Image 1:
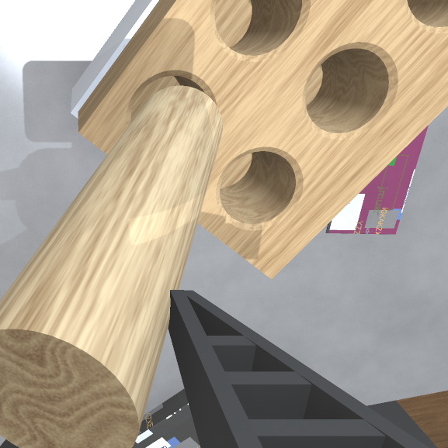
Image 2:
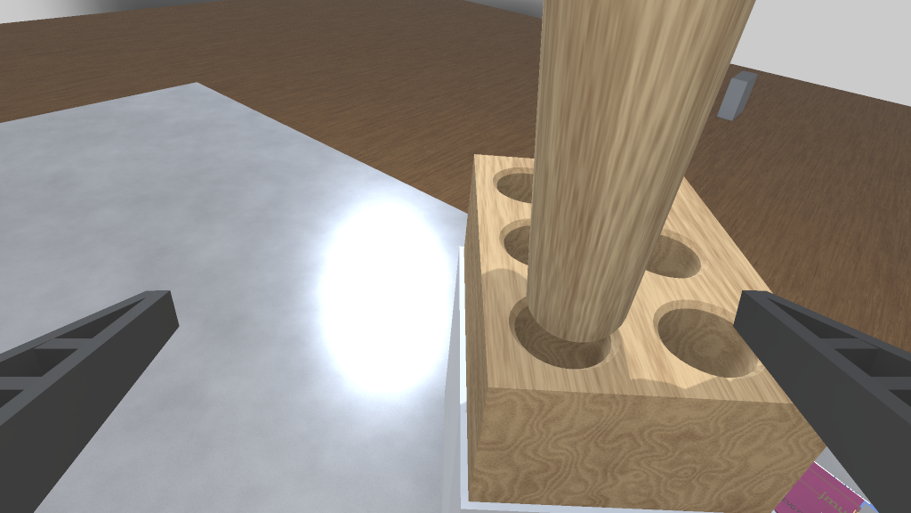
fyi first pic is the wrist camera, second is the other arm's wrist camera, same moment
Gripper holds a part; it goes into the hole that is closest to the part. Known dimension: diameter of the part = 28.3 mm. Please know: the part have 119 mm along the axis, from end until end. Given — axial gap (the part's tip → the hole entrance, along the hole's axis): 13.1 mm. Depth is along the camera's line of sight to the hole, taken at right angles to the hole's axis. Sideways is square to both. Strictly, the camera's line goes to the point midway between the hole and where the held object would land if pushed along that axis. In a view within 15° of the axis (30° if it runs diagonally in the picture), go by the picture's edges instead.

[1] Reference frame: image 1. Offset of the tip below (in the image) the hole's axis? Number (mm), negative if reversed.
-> 1
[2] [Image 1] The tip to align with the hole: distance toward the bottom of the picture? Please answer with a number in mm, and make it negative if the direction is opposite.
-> -1
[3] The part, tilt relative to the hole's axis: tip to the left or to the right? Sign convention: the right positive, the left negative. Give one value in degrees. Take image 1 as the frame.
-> 19.1
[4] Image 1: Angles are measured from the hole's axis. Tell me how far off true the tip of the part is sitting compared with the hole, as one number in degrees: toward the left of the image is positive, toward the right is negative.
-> -19.1°
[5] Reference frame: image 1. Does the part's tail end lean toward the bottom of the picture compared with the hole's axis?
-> Yes
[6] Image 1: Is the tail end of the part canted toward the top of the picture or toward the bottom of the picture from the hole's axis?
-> Down
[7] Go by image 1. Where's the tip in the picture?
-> x=178, y=128
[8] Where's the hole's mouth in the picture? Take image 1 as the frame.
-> x=171, y=118
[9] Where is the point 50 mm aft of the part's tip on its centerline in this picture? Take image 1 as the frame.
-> x=146, y=194
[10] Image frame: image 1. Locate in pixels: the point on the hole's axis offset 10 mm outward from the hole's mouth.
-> x=176, y=123
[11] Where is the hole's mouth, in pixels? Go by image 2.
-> x=563, y=327
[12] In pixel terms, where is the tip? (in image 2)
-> x=577, y=295
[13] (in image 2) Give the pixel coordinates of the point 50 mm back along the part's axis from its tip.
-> x=604, y=172
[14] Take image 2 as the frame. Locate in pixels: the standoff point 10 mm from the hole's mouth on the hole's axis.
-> x=570, y=301
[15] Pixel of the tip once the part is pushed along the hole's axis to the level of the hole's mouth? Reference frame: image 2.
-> x=567, y=329
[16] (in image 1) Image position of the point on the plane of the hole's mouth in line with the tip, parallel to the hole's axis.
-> x=171, y=122
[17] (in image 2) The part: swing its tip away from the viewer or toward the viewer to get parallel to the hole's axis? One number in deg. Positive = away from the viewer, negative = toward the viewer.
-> -21.9
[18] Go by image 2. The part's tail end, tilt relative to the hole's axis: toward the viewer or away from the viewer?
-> Toward
